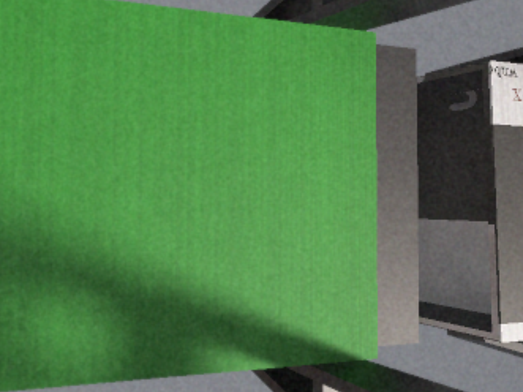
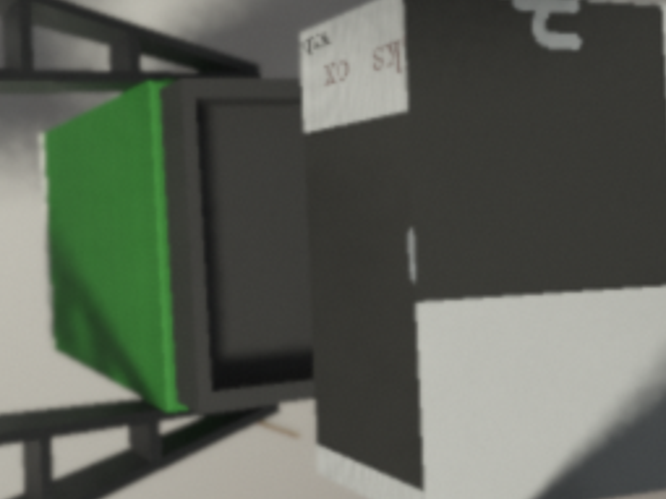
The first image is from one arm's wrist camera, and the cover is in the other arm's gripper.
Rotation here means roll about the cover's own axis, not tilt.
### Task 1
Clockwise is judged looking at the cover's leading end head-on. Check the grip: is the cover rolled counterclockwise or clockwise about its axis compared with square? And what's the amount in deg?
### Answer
3° clockwise
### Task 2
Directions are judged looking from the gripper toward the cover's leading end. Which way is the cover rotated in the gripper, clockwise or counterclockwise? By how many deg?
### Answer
3° counterclockwise
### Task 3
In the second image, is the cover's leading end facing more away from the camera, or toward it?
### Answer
Away
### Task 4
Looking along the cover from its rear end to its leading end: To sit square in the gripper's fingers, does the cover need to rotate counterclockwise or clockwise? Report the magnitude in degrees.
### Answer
3° clockwise
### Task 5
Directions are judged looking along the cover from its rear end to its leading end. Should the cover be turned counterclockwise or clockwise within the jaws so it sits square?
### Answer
Clockwise
